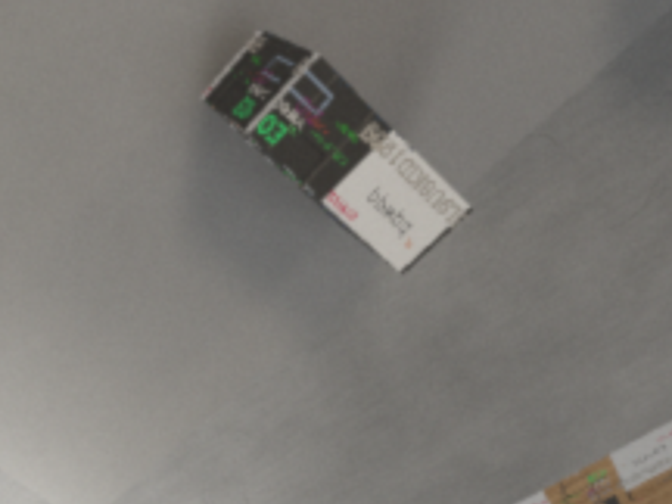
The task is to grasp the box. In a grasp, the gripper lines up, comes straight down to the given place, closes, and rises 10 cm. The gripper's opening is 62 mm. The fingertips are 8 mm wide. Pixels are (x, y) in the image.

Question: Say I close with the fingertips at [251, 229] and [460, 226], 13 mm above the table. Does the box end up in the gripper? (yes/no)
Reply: no
